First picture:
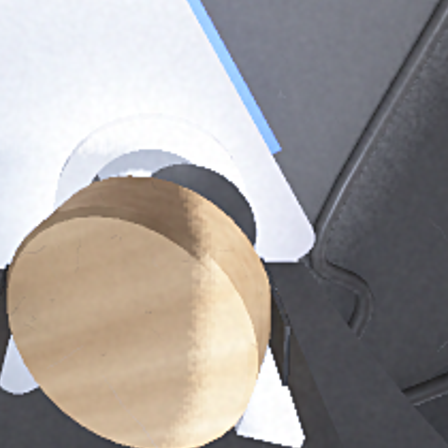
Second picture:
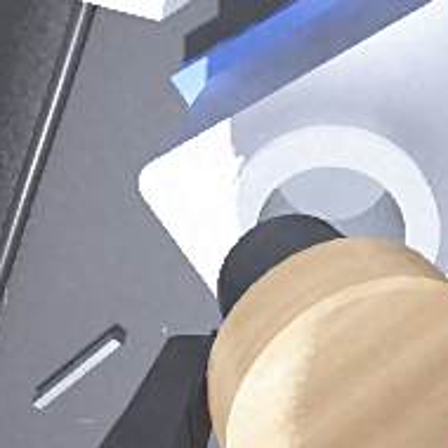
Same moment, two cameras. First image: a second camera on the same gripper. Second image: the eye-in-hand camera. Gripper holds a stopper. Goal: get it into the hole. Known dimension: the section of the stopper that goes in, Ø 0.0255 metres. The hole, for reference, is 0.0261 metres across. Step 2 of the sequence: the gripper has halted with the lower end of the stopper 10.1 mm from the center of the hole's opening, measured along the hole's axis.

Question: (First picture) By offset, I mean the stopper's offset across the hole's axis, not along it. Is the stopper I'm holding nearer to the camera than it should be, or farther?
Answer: It's nearer than it should be.
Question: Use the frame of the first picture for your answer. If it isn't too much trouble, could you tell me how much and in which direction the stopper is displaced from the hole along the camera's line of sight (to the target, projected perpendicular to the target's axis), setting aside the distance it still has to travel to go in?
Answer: 1.3 mm toward the camera
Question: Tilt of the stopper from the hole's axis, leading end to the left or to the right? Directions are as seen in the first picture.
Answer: right
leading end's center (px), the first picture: x=192, y=223
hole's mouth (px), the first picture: x=150, y=212
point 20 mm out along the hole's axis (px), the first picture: x=155, y=265
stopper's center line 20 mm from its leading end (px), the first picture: x=155, y=280
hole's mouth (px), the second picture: x=330, y=235
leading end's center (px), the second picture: x=285, y=278
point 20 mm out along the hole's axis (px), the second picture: x=329, y=298
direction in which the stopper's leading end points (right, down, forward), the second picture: [-0.37, -0.30, 0.88]
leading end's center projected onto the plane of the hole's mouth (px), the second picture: x=290, y=248
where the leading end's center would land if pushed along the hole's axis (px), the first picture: x=186, y=200
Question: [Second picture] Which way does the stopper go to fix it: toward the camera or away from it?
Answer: Toward the camera, 3.2 mm.
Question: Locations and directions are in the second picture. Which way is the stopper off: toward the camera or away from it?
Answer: Away from the camera, 3.2 mm.
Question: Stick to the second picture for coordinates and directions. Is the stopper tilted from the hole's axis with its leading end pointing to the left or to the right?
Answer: left
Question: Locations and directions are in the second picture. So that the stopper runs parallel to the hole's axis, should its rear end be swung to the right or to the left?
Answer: left
